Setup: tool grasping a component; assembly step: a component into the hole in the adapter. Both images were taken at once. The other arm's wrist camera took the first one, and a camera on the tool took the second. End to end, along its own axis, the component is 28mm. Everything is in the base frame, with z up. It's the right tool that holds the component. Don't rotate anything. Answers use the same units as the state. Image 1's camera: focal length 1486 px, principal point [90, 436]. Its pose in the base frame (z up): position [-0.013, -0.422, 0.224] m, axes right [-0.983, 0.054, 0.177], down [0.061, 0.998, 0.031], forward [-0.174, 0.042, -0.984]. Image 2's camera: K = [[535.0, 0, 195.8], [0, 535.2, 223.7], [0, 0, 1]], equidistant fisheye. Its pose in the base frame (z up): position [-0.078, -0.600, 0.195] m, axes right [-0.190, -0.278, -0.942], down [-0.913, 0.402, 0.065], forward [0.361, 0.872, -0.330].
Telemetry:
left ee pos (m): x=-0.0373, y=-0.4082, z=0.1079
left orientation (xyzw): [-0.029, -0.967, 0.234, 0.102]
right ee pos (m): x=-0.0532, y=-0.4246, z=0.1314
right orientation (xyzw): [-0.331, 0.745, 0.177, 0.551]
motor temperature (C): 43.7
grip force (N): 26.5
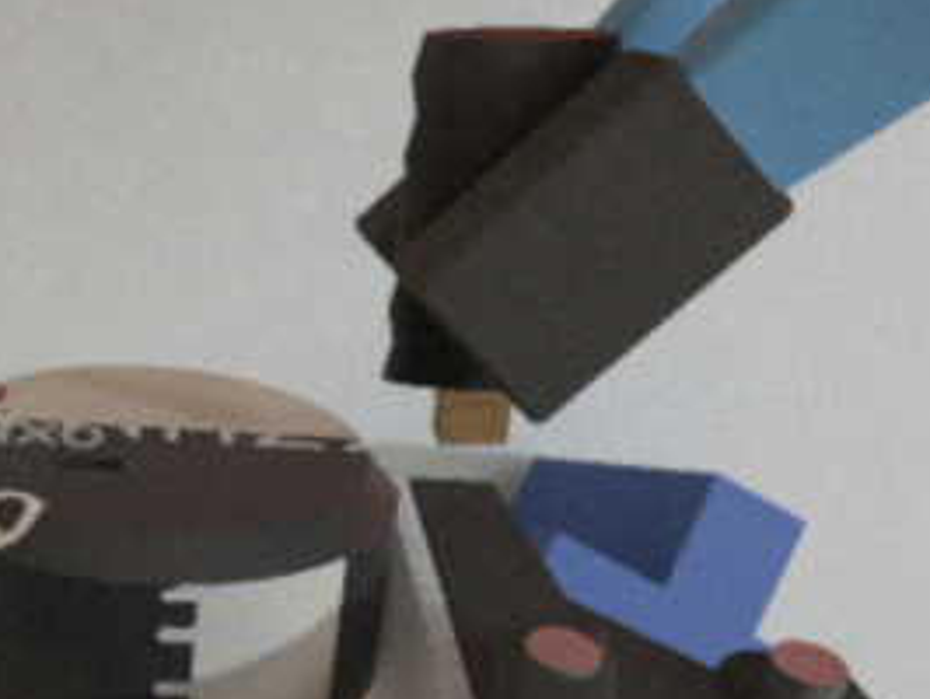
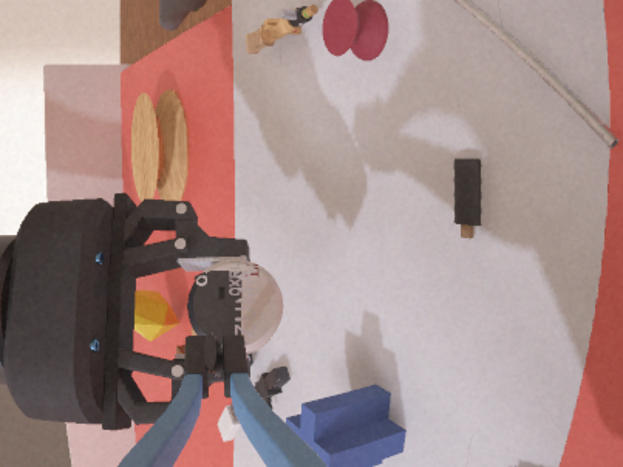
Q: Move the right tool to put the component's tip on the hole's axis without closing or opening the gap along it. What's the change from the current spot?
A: x=0.0255, y=-0.0030, z=-0.0053
